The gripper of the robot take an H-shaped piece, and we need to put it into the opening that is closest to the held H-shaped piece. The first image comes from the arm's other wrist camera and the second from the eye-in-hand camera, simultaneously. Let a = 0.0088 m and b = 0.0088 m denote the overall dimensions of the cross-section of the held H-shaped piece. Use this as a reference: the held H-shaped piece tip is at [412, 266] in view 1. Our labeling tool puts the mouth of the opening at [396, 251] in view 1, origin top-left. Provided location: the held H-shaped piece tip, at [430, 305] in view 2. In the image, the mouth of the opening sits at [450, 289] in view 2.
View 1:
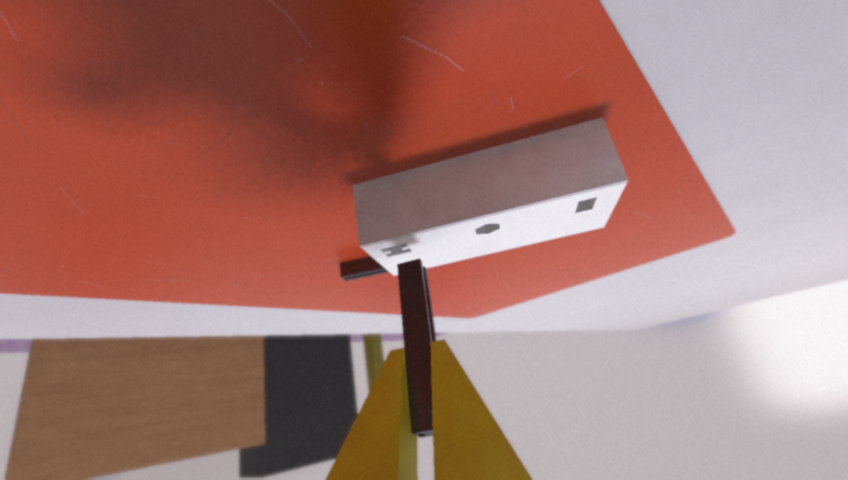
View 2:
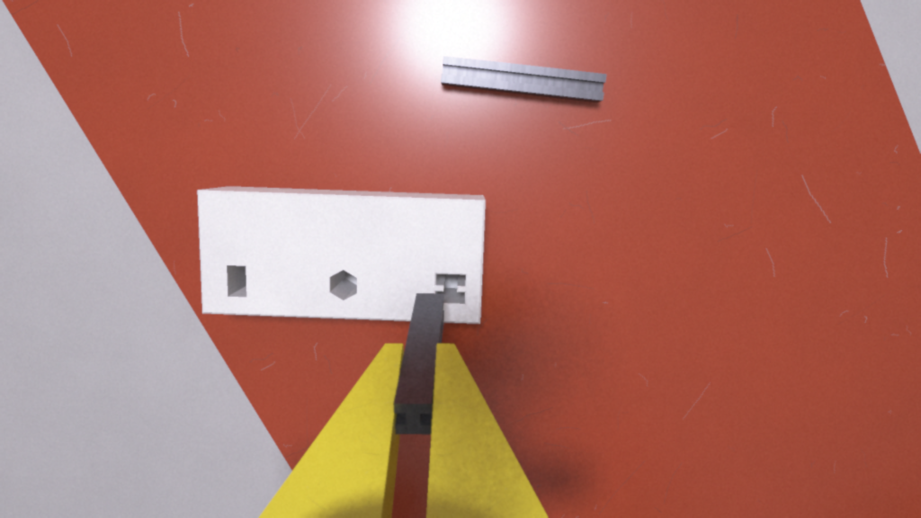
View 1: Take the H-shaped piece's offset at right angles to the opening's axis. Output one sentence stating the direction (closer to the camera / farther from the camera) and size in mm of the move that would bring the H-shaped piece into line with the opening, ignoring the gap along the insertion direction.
Move it 5 mm farther from the camera.
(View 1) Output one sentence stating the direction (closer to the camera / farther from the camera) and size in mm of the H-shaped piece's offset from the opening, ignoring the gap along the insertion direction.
The H-shaped piece is 5 mm closer to the camera.
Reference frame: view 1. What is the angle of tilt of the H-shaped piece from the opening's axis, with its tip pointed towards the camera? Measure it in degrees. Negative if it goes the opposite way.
-13.3
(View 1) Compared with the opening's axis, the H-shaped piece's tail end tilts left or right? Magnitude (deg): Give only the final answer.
2.7° left
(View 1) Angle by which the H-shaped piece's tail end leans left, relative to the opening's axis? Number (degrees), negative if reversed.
2.7
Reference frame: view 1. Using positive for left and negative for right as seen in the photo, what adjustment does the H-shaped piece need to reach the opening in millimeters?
+5 mm
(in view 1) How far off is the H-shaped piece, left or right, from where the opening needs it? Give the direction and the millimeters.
5 mm right
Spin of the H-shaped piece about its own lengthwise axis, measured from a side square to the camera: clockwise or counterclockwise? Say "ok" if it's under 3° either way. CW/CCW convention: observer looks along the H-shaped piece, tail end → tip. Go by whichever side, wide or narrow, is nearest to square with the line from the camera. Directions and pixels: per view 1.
counterclockwise
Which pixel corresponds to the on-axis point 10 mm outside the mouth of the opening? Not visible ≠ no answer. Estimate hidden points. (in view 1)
[399, 275]
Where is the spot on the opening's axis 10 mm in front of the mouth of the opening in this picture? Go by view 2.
[449, 295]
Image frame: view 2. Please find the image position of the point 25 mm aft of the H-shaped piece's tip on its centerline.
[424, 347]
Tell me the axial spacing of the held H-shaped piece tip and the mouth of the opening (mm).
9
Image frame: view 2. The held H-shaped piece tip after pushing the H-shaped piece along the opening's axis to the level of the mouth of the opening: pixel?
[432, 299]
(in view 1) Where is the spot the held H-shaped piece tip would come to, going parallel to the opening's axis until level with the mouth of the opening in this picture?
[408, 244]
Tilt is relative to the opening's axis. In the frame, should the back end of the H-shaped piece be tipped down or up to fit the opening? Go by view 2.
up
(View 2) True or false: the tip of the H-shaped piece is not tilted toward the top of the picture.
False
